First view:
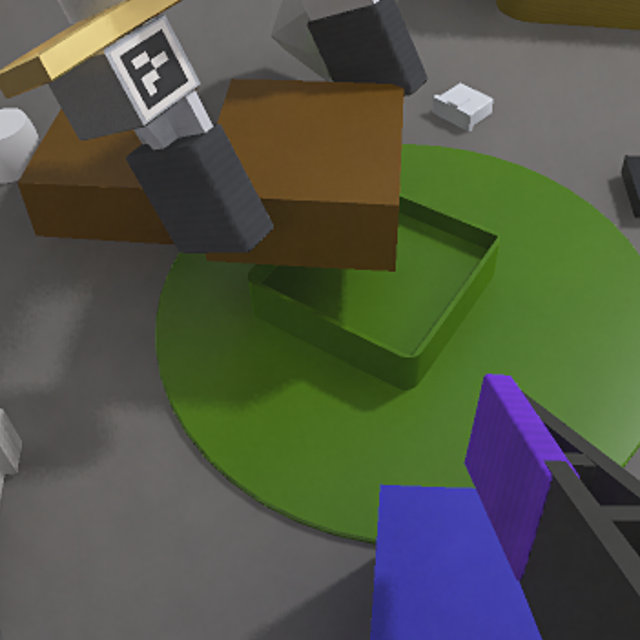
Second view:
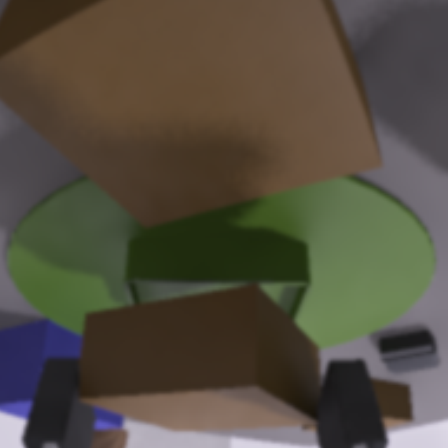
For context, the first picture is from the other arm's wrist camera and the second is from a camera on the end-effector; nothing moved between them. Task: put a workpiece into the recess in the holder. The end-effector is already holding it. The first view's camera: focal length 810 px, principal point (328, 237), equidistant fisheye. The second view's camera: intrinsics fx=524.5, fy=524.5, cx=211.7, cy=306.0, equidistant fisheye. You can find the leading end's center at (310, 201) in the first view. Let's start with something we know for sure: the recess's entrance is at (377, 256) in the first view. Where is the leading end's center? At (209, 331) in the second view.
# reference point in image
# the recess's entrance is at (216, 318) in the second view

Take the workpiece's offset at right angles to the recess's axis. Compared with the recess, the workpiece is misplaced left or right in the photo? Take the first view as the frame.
Left
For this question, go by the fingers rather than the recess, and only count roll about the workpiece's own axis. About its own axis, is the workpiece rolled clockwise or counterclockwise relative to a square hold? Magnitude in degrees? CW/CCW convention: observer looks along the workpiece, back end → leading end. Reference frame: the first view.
Counterclockwise, 28 deg
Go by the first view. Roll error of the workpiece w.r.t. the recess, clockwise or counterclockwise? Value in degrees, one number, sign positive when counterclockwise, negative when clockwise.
28
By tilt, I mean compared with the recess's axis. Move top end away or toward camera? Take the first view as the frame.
away
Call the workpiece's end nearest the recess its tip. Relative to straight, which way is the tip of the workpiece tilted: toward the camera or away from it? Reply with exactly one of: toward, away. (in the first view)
away
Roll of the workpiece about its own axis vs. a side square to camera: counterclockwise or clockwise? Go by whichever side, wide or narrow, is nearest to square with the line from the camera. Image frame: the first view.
Clockwise
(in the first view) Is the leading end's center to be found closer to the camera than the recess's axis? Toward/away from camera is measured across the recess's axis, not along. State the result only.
No
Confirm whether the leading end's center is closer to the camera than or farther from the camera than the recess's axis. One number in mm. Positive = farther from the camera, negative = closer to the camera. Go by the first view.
9.2
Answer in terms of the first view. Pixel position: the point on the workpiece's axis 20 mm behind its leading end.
(307, 143)
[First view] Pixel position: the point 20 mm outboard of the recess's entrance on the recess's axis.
(378, 200)
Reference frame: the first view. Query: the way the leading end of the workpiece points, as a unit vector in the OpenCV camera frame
[0.02, 0.70, 0.72]
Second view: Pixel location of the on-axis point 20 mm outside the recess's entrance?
(215, 380)
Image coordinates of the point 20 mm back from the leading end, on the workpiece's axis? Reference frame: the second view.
(206, 404)
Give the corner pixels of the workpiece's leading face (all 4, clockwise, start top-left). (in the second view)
(85, 312), (257, 282), (319, 347), (178, 363)
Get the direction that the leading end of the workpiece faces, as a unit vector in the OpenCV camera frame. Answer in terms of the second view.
[0.04, -0.92, 0.38]
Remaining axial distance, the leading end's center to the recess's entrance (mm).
12.2 mm
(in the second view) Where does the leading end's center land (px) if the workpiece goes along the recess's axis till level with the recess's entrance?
(210, 290)
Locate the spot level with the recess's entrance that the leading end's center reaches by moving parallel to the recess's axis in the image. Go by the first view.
(311, 233)
